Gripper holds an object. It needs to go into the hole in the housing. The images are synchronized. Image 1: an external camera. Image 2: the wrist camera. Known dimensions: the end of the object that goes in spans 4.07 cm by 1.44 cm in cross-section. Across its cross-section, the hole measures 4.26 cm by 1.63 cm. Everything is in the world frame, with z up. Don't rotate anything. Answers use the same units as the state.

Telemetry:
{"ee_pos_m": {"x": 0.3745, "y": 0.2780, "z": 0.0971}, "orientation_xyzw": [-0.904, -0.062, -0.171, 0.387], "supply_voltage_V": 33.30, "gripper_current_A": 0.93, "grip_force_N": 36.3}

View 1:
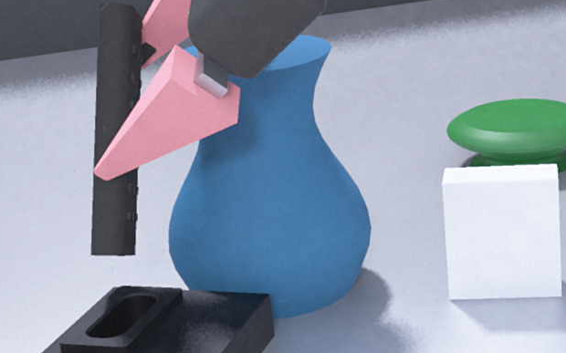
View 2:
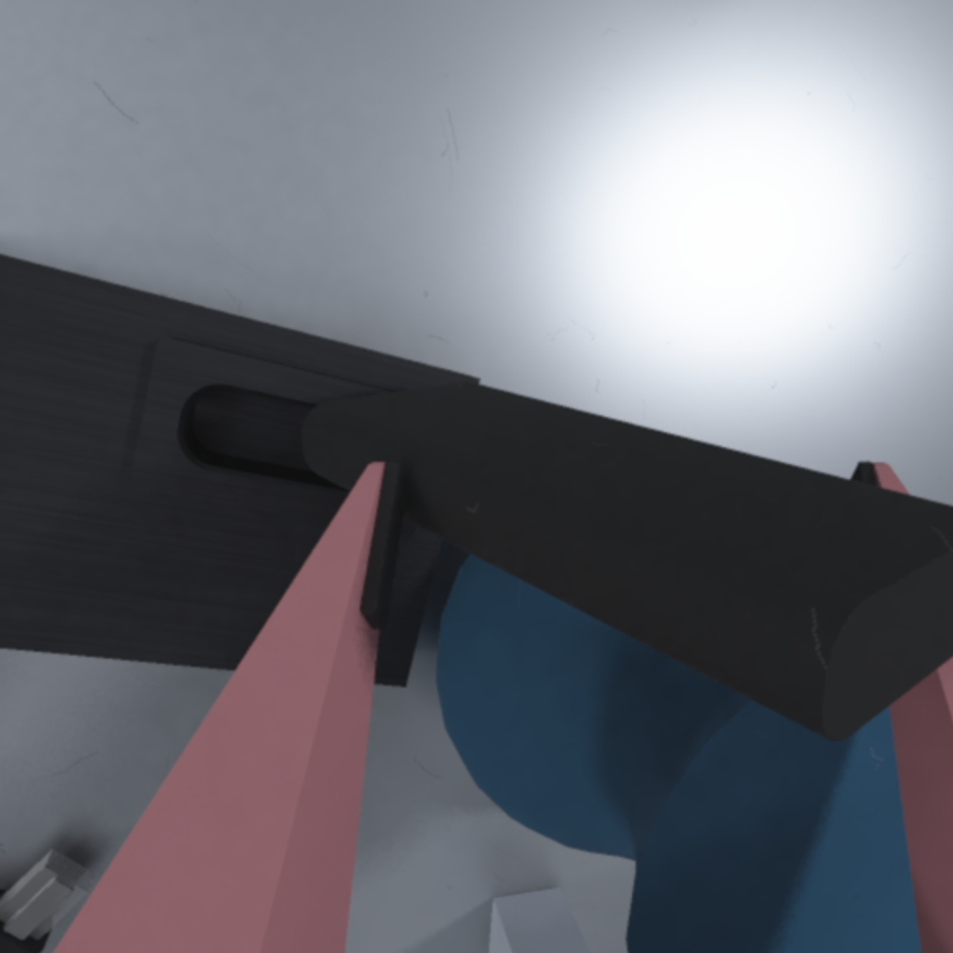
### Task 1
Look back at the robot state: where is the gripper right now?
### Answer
{"x": 0.3745, "y": 0.2780, "z": 0.0971}
